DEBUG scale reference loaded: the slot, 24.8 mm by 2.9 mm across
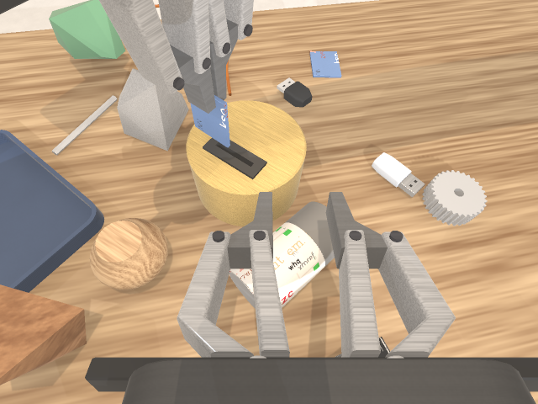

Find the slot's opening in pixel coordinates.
(234, 154)
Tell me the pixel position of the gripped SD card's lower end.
(212, 136)
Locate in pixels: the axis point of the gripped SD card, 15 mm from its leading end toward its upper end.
(209, 117)
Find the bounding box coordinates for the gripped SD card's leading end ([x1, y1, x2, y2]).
[195, 124, 230, 148]
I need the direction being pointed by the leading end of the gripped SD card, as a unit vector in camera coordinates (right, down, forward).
[-0.05, 0.46, 0.89]
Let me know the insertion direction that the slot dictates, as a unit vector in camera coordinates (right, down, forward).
[-0.03, 0.48, 0.88]
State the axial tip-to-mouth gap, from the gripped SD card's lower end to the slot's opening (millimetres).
2.3 mm
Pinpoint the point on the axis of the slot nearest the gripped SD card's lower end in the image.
(234, 151)
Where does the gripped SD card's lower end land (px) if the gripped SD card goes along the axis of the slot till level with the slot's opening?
(212, 138)
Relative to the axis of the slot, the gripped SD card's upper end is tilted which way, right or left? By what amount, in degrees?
right, 1 degree
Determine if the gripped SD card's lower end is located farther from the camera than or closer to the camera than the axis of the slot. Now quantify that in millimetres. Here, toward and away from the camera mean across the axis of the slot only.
farther, 12.5 mm
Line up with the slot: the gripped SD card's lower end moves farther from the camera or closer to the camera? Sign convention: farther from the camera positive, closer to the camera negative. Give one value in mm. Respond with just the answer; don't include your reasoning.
-12.5
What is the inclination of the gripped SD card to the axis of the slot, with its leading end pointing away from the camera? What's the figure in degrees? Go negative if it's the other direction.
1
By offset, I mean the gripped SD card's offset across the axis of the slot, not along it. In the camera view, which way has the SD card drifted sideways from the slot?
To the left
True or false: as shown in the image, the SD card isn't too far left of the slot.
False
